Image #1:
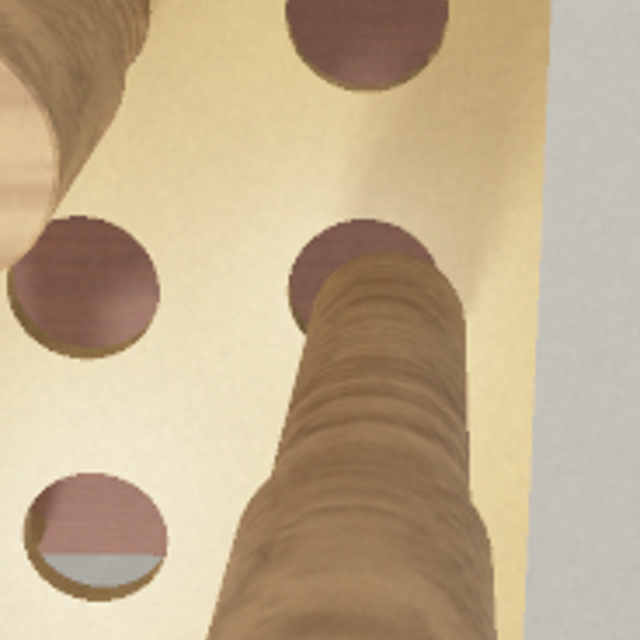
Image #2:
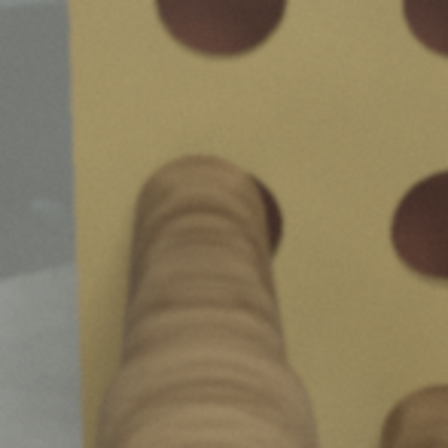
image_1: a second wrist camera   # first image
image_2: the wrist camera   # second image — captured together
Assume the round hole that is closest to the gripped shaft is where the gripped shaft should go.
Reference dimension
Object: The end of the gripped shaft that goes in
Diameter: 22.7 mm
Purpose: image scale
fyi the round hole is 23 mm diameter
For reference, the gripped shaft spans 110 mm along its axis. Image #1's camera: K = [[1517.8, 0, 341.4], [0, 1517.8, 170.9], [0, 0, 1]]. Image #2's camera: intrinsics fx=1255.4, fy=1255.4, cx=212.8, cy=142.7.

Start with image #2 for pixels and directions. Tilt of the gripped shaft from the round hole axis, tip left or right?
Left
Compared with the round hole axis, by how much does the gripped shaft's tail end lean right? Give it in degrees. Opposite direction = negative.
3
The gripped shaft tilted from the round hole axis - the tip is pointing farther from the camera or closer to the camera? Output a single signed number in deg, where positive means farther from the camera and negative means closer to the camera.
-2
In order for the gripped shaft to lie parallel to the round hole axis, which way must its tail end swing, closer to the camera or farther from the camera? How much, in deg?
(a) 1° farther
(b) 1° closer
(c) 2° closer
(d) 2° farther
c
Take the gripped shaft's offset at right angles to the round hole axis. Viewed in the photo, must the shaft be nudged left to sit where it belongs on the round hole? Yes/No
No
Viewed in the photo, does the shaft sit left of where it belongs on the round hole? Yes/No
Yes
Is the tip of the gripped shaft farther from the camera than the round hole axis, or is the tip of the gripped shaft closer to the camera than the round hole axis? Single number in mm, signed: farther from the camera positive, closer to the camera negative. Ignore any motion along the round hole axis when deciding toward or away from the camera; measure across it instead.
-3
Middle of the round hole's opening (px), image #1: (364, 292)
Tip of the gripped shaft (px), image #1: (388, 325)
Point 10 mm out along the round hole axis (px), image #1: (363, 318)
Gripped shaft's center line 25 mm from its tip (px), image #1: (380, 393)
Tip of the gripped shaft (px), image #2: (199, 215)
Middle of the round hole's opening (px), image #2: (219, 227)
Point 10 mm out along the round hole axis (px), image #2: (218, 248)
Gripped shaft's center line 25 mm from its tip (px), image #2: (200, 276)
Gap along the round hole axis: 4 mm
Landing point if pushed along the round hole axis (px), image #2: (199, 208)
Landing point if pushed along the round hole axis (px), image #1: (387, 315)
